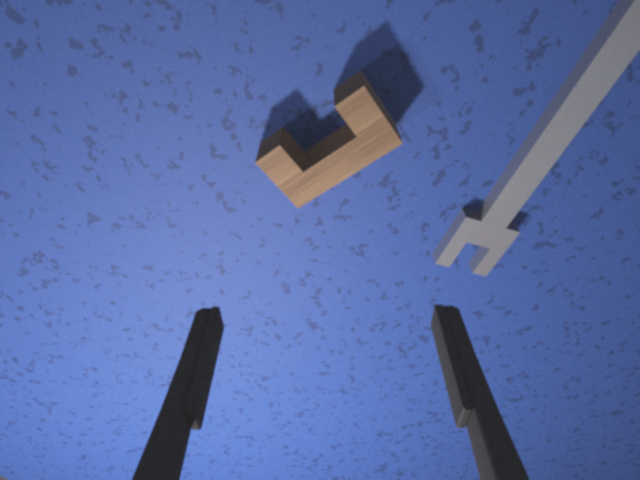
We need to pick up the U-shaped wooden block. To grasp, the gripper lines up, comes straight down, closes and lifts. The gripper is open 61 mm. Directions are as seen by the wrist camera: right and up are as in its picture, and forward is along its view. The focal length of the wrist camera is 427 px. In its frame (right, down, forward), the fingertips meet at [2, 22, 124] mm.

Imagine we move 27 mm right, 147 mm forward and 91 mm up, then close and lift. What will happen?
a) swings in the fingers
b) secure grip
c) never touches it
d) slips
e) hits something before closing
b

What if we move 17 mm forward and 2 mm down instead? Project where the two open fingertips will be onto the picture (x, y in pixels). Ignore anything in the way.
[234, 313] and [418, 311]

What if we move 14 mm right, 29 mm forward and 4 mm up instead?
[280, 290] and [450, 288]
